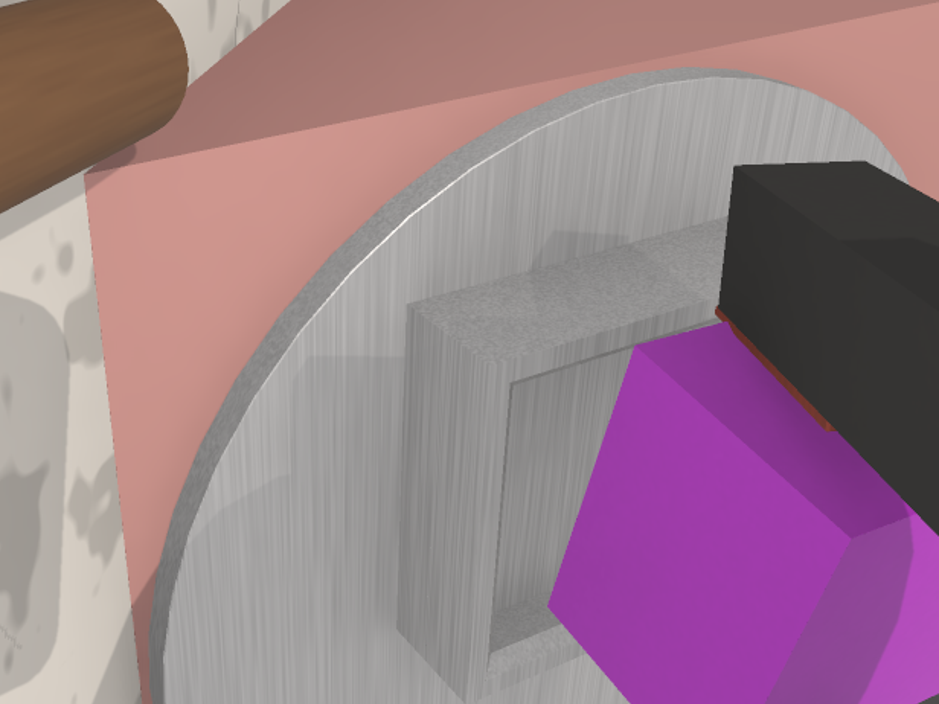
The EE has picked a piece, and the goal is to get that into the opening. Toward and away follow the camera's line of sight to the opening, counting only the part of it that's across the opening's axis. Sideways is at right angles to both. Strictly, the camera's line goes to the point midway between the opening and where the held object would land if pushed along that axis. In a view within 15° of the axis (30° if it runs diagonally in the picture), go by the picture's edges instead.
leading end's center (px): (716, 445)
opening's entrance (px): (641, 489)
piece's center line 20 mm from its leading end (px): (875, 590)
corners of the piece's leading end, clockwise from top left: (634, 345), (894, 277), (779, 522), (546, 606)
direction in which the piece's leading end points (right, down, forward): [-0.48, -0.60, 0.63]
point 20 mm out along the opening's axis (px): (778, 592)
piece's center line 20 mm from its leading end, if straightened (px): (887, 560)
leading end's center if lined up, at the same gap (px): (724, 551)
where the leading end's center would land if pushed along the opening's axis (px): (629, 386)

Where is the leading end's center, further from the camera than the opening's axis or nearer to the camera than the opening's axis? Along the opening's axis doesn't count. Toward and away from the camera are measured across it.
nearer

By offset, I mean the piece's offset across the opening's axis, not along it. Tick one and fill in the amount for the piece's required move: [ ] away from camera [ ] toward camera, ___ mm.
Away from camera, 12 mm

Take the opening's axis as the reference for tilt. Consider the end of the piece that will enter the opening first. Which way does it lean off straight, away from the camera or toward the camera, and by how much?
Toward the camera, 6°

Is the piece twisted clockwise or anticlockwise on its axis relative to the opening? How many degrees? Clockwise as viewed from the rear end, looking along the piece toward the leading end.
clockwise, 3°

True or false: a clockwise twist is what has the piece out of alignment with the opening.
True
